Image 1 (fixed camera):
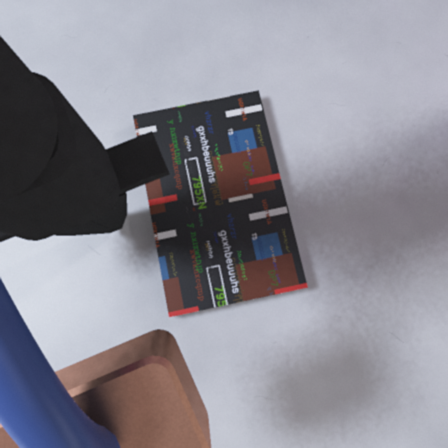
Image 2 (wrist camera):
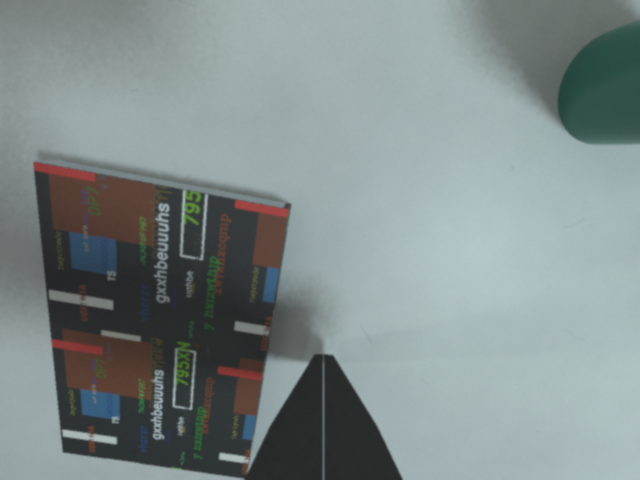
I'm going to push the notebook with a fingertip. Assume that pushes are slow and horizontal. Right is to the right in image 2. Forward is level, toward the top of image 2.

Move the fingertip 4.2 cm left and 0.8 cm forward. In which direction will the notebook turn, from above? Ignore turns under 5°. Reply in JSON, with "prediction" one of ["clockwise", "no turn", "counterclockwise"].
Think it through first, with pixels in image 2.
The push goes from (323, 363) to (224, 347).
In image 2, it goes mostly left.
The center of mass is at (165, 340).
The push's line passes through the center of mass.
Pushing left, through the center of mass, slides it with almost no turn.
Answer: {"prediction": "no turn"}
